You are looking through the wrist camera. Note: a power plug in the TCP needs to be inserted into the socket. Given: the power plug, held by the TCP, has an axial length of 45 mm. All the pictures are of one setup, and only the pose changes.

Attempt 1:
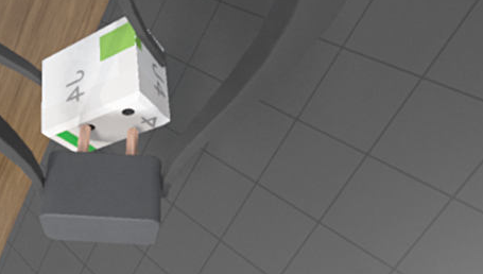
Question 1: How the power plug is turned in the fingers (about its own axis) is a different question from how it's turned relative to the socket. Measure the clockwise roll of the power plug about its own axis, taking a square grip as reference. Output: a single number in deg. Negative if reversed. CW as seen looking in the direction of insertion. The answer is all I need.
0
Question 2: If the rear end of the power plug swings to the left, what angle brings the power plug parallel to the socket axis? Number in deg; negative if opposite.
-6
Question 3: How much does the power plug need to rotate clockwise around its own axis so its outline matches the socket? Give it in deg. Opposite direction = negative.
-34
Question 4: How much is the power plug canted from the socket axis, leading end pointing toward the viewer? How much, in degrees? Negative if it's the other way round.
-6
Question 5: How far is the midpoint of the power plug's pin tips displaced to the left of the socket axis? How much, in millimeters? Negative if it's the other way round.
-0.3
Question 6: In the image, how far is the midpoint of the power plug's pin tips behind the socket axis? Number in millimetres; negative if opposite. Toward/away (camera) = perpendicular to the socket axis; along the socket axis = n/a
2.3
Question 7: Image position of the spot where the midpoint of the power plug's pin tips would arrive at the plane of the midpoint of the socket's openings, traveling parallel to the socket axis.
(108, 122)

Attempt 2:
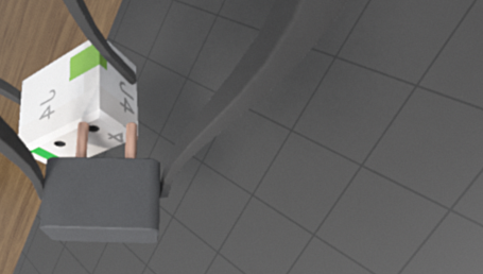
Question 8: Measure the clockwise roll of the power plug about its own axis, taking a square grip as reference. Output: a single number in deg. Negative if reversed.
-4
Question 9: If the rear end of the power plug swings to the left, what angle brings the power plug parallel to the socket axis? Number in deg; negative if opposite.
-3
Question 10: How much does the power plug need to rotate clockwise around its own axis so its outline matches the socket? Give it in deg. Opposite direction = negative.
-35
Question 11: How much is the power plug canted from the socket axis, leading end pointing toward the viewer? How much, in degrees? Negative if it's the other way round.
5
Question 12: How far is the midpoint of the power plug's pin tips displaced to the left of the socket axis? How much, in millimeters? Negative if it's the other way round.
-12.7
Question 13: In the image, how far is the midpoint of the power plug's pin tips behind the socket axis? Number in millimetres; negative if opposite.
-11.6
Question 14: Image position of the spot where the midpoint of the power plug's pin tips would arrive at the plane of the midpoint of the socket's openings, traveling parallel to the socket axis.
(107, 121)

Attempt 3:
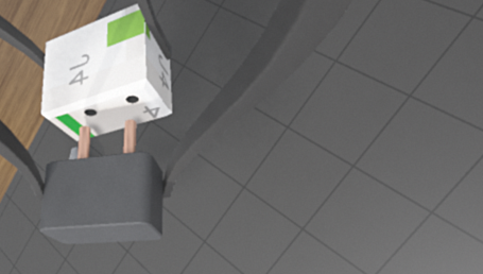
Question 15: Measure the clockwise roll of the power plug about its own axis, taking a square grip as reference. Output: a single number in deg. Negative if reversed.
-21
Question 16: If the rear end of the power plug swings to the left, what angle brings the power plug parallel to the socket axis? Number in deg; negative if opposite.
-2
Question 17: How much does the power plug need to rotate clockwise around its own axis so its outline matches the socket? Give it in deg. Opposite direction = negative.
-10
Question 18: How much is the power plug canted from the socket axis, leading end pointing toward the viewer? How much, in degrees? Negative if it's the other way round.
2
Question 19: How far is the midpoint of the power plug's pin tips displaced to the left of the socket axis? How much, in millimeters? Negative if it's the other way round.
1.2
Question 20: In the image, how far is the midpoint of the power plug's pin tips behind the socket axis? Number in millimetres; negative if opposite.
1.7
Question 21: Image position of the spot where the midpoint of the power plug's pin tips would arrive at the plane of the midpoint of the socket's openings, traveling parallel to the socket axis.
(107, 108)

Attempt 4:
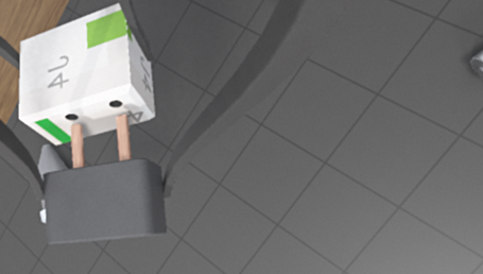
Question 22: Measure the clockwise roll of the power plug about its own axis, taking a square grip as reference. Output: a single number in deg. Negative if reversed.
-23
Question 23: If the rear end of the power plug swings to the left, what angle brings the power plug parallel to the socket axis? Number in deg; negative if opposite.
2
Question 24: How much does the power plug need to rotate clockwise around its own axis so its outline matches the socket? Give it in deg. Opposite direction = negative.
-2
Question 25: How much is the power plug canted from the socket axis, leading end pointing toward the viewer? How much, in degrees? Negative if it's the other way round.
13
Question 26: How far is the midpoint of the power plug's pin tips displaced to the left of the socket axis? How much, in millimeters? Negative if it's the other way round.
-1.8
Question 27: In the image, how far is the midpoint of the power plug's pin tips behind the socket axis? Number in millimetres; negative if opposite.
-0.5
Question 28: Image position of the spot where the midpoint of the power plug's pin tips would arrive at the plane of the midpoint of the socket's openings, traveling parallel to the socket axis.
(98, 109)

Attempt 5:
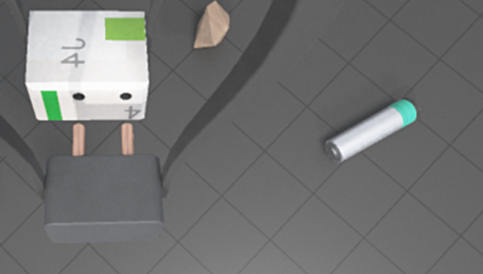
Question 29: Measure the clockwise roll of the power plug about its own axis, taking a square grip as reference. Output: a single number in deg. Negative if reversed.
0
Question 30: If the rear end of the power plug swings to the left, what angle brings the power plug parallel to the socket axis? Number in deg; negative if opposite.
0
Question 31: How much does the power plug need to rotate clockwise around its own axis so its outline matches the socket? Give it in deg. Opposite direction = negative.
0
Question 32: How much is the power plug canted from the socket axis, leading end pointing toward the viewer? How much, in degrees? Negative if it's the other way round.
0
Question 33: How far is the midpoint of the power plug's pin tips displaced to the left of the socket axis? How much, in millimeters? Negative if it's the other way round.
0.0
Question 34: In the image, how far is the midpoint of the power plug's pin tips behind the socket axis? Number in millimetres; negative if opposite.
0.0
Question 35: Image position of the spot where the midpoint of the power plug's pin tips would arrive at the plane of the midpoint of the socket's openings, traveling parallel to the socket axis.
(102, 96)

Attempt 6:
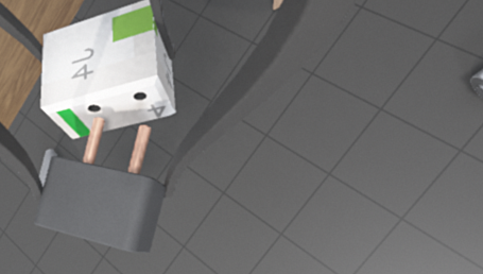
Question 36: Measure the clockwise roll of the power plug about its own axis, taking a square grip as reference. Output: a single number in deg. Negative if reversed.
-23
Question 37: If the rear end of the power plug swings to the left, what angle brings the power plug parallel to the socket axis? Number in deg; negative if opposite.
-16
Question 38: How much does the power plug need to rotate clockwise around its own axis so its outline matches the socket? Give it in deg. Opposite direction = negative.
-3
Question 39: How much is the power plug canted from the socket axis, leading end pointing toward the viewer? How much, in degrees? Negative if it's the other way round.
20
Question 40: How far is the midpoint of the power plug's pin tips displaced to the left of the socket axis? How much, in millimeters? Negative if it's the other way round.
-1.9
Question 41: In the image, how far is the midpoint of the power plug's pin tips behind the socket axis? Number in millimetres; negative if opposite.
-0.8
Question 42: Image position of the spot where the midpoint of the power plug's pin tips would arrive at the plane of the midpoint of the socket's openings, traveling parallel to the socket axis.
(121, 101)

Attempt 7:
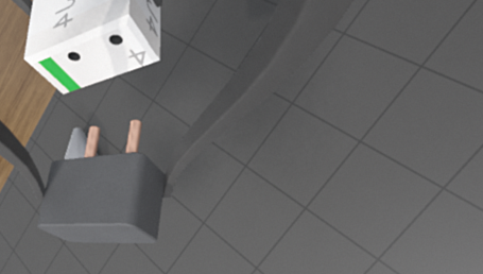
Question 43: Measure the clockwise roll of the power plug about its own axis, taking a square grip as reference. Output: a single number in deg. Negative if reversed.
-31
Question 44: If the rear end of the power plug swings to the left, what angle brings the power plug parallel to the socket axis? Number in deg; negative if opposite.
-6
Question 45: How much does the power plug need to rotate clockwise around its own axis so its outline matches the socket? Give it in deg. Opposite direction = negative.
-1
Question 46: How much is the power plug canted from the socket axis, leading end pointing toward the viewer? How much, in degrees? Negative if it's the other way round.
4
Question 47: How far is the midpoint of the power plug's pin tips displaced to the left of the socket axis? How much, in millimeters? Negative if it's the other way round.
-10.0
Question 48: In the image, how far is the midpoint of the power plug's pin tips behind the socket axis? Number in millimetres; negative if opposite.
13.9
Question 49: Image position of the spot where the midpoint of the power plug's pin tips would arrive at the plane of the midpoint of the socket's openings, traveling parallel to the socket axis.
(118, 75)

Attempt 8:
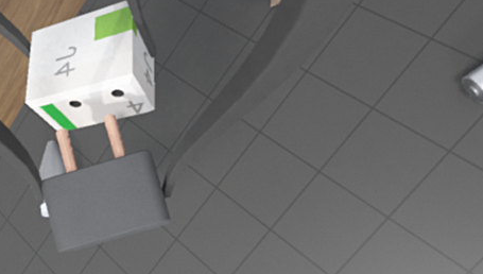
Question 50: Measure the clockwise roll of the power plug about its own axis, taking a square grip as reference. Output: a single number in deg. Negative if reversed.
-8
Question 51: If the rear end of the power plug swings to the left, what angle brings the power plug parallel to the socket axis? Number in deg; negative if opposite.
17
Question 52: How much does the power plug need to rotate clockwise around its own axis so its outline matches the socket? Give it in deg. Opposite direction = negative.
-16
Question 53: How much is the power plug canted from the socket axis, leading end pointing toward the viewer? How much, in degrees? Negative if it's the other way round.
11
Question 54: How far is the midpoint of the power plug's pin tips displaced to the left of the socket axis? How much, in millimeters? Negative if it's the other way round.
3.8
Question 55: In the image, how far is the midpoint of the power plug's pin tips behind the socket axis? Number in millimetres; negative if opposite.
-5.1
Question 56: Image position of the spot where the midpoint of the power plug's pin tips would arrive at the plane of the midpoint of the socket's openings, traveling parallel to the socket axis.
(86, 90)
